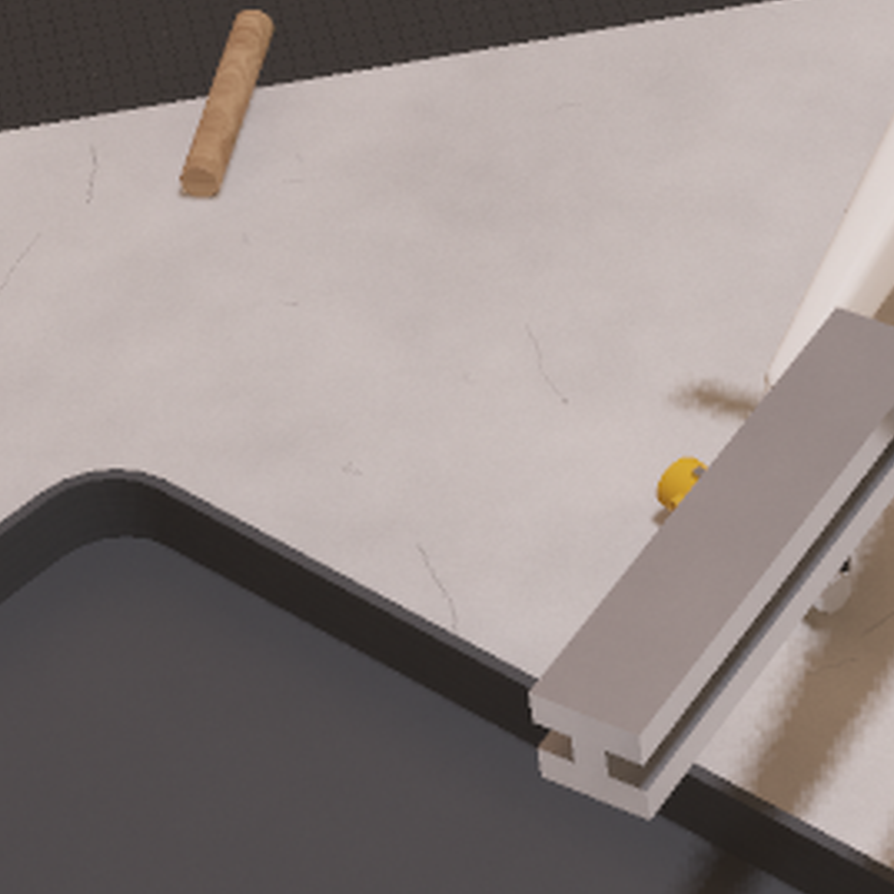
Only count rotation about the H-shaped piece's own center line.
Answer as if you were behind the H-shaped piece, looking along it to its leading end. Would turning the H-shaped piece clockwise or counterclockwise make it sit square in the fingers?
Clockwise
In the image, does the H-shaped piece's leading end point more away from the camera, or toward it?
Toward
